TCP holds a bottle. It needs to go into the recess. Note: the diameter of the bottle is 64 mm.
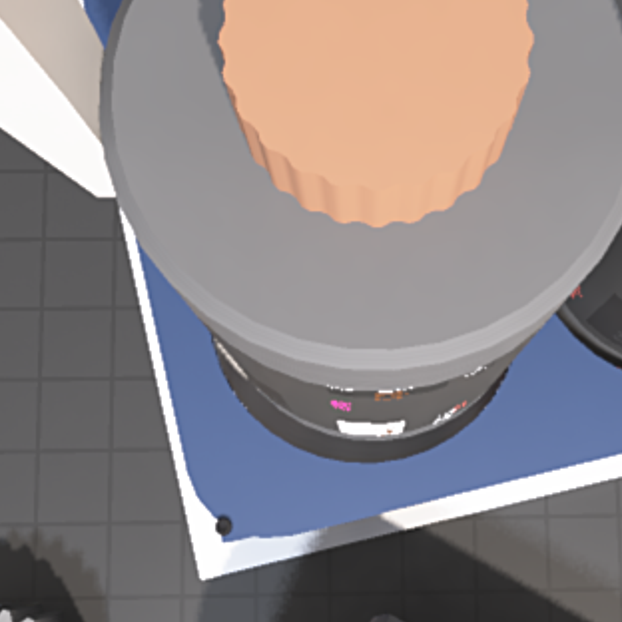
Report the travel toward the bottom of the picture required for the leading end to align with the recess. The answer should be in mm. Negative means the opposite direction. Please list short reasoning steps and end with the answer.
Leading end at (373,290), recess at (365,306)
Gap along the axis ≈ 18.1 mm
Pushed straight in, it lands at (372,309)
Its miss has a component of 2.4 px toward the bottom of the picture
Scale that way ≈ 4.27 px/mm
Offset = 2.4 / 4.27 = 0.6 mm
Final answer: -0.6
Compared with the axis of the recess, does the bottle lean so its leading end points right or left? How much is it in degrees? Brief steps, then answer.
Leading end at (373,290)
50 mm back along its center line: (374,216)
If it were straight, that would be at (375,217)
The difference has a component of 1.1 px left
At about 6.22 px/mm, that's 1.1 / 6.22 = 0.2 mm
Its top leans asin(0.2 / 50) = 0° that way
Final answer: 0°
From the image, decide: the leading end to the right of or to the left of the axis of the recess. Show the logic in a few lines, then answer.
Leading end at (373,290), recess at (365,306)
Gap along the axis ≈ 18.1 mm
Pushed straight in, it lands at (372,309)
Its miss has a component of 7.2 px right
Scale that way ≈ 4.35 px/mm
Offset = 7.2 / 4.35 = 1.7 mm
Final answer: Right
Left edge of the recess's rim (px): (208,306)
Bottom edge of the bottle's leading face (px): (373,431)
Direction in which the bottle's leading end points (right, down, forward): [-0.02, 0.12, 0.99]
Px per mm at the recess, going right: 4.4
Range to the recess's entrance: 22.6 cm
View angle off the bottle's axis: 14°
